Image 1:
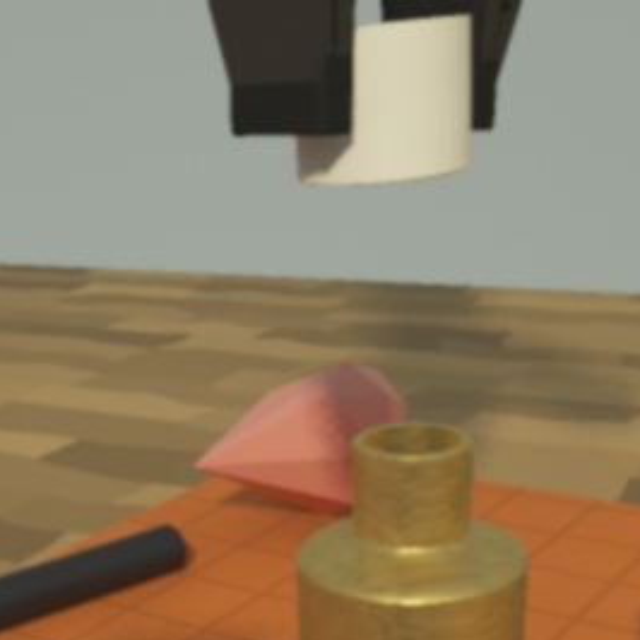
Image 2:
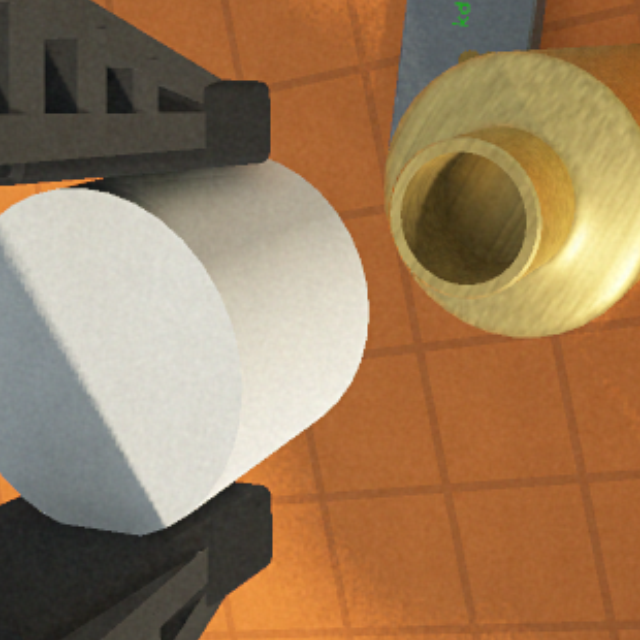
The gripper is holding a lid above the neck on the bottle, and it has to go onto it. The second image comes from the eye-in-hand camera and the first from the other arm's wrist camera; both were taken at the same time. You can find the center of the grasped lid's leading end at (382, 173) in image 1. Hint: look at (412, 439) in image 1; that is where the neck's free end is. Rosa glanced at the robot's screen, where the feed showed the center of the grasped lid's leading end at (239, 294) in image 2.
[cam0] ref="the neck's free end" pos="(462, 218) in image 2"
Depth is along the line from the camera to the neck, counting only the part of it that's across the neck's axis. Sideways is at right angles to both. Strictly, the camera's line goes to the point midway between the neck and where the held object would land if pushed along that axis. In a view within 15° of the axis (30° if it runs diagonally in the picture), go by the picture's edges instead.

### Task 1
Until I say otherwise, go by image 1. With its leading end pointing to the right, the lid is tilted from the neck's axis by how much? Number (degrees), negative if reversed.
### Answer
+1.8
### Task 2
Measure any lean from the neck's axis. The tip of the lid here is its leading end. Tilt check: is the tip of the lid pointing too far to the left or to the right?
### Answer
right
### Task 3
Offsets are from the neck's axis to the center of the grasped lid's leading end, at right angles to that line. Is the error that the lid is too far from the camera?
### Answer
Yes
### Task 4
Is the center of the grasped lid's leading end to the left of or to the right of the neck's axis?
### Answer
Left
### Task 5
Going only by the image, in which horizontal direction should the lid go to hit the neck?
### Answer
Rightward
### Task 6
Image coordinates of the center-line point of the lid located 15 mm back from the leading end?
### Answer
(379, 60)
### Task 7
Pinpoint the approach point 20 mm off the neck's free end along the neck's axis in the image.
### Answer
(414, 312)
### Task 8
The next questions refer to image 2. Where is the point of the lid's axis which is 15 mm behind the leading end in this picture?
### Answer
(129, 345)
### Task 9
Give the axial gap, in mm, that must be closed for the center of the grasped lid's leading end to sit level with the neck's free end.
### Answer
40 mm
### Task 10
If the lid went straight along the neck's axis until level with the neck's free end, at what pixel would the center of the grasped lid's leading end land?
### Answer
(417, 221)
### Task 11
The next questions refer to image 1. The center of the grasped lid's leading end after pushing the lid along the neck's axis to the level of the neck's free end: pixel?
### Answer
(382, 433)
